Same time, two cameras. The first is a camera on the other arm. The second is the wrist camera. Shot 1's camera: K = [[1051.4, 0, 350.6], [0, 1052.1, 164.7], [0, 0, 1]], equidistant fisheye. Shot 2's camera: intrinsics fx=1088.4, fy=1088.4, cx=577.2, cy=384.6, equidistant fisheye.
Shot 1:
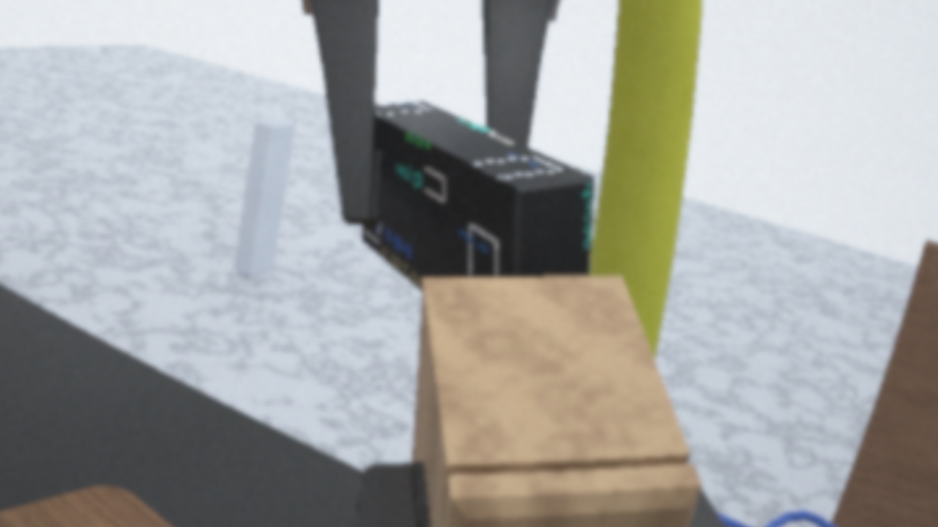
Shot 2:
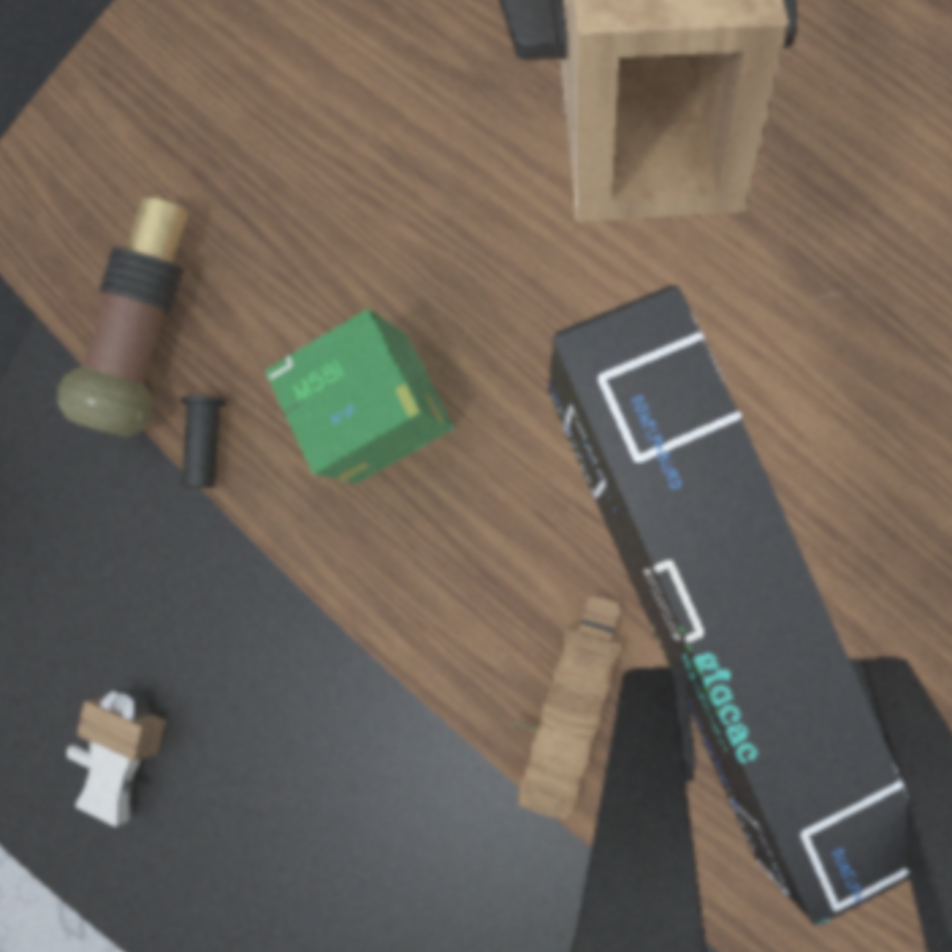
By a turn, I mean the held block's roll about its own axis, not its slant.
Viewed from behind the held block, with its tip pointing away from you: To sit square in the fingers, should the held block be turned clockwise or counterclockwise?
Counterclockwise
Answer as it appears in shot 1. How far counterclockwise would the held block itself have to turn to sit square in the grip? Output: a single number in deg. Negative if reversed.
-2
